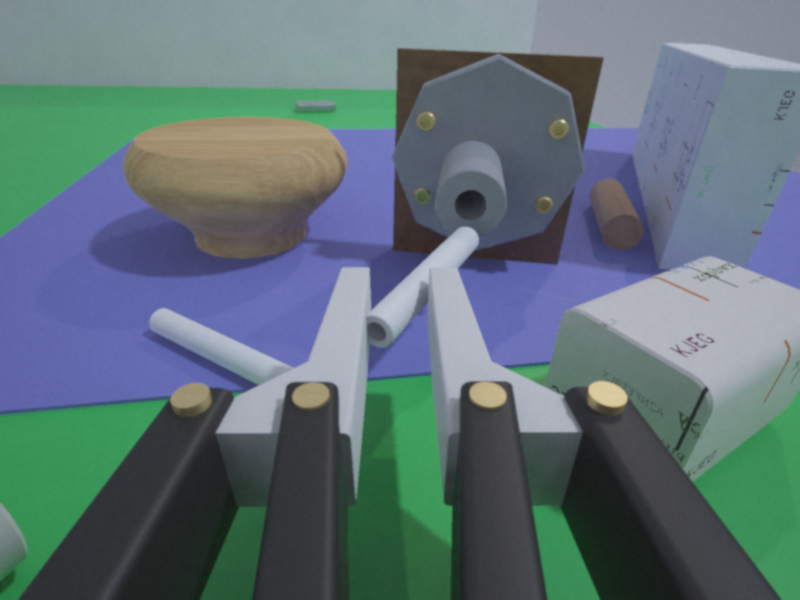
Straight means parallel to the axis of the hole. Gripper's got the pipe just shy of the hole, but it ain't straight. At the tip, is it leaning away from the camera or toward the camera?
Away

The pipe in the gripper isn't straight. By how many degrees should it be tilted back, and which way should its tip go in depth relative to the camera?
2°, tip toward the camera

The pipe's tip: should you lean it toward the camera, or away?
toward

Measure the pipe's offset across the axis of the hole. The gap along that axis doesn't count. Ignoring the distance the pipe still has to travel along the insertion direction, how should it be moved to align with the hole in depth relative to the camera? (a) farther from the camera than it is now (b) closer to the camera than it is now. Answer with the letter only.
b

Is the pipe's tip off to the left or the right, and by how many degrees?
The right, 18°

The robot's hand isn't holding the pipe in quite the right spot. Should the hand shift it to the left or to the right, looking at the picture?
It should shift it to the right.

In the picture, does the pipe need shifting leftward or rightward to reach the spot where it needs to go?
It needs shifting rightward.

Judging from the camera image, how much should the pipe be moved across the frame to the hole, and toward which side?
0.9 mm toward the right
